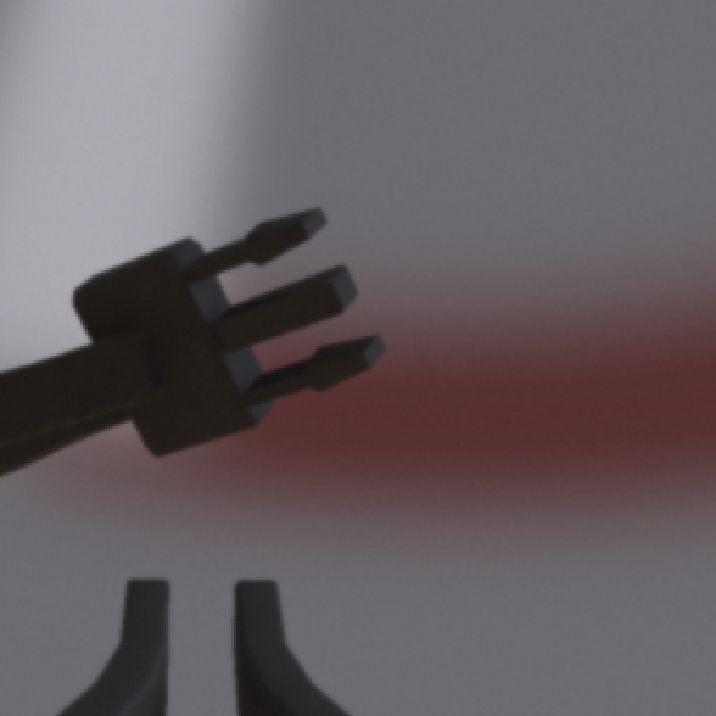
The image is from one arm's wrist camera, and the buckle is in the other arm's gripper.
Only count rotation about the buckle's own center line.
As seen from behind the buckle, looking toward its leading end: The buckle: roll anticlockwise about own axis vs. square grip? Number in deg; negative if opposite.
-22.2

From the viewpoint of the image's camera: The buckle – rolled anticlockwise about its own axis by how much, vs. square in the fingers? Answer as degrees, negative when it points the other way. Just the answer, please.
+22.2

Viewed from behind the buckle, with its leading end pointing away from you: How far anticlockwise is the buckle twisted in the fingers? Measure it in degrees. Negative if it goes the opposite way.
-22.2
